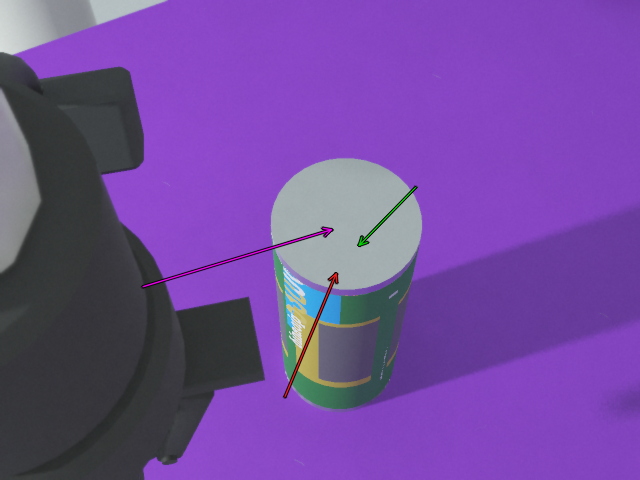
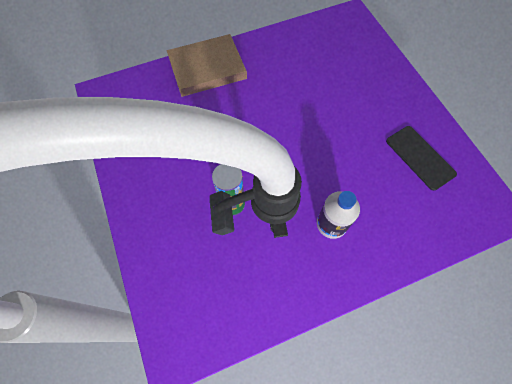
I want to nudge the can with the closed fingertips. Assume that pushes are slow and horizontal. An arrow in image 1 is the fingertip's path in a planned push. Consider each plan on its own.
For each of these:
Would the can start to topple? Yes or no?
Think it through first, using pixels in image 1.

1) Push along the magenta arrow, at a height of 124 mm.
Center of mass: [341, 301]
Path: [142, 286] to [331, 229]
The push is 124 mm up, and the edge of the base is 26 mm past the center of mass.
Tipping takes table friction over about 0.2, and most tables have more.
Answer: Yes

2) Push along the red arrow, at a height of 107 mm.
Center of mass: [341, 301]
Path: [284, 396] to [336, 273]
The push is 107 mm up, and the edge of the base is 26 mm past the center of mass.
Tipping takes table friction over about 0.2, and most tables have more.
Answer: Yes
